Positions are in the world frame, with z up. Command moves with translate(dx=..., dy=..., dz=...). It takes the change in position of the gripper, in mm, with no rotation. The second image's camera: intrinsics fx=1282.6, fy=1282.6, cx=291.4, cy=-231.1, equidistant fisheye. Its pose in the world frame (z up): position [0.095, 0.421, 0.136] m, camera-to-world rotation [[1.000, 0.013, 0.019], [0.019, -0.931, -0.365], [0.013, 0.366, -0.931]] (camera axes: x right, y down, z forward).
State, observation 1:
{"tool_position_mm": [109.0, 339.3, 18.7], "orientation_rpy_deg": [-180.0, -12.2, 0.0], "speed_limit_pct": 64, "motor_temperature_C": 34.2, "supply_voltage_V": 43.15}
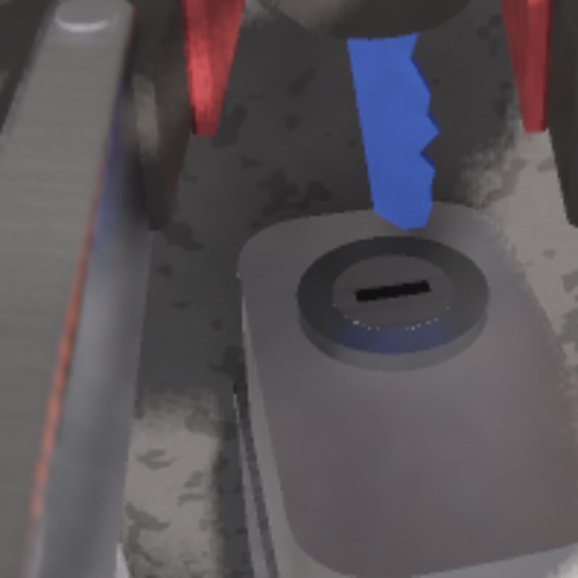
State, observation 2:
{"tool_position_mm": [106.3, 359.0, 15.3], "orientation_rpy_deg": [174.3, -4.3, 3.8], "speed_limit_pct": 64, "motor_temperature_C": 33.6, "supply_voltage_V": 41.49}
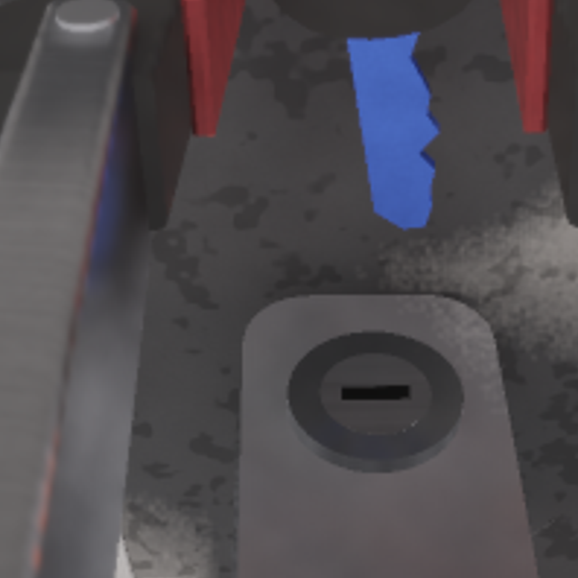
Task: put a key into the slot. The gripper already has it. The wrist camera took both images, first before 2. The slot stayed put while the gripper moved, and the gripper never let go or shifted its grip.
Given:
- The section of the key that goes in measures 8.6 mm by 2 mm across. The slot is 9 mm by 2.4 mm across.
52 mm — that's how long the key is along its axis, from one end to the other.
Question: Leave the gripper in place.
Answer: translate(dx=0.0, dy=0.0, dz=0.0)
